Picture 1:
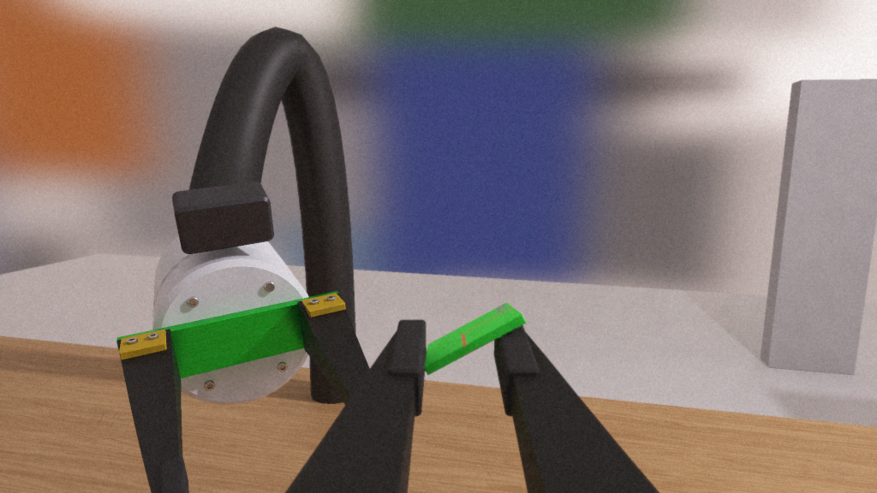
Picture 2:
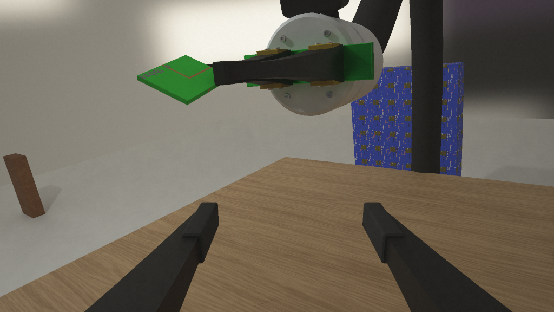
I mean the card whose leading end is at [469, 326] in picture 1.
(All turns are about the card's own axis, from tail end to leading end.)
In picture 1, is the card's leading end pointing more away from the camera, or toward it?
Away
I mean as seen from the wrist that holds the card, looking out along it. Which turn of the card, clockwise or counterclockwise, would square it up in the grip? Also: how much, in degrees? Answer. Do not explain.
28° clockwise
